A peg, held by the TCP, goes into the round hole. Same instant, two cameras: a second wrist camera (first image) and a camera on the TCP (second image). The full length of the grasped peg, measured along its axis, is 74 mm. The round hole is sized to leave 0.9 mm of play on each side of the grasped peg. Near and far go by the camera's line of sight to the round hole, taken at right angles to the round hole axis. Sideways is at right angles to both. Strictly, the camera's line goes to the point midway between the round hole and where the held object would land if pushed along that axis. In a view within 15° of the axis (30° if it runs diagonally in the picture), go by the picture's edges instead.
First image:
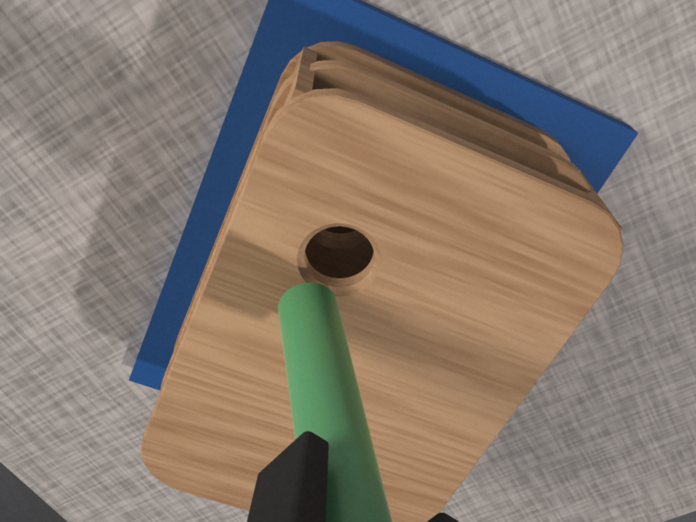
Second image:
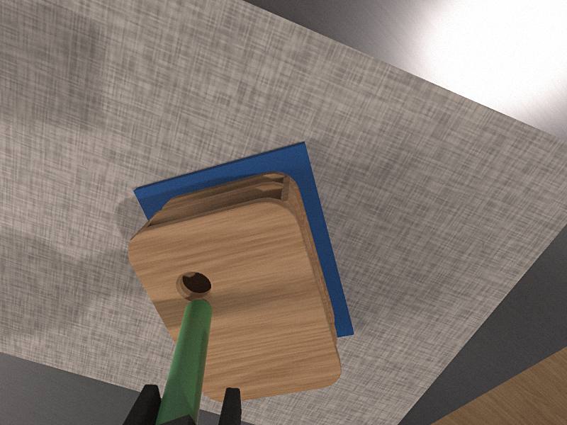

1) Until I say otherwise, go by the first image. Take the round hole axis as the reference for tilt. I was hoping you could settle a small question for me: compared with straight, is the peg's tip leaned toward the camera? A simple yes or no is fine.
Yes
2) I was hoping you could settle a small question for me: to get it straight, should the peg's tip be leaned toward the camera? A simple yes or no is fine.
No
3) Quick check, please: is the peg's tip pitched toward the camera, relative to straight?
Yes
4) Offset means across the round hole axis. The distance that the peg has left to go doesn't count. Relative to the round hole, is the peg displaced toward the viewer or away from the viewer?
Away from the viewer
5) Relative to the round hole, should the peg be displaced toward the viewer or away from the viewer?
Toward the viewer
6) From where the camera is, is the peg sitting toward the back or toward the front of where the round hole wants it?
back
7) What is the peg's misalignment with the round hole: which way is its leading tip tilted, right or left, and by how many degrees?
Left, 9 degrees
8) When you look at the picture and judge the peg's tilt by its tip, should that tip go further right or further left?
The tip should go further right.
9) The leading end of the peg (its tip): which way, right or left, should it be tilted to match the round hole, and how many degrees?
Right, 9°
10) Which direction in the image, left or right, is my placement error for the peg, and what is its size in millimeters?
Left, 6 mm
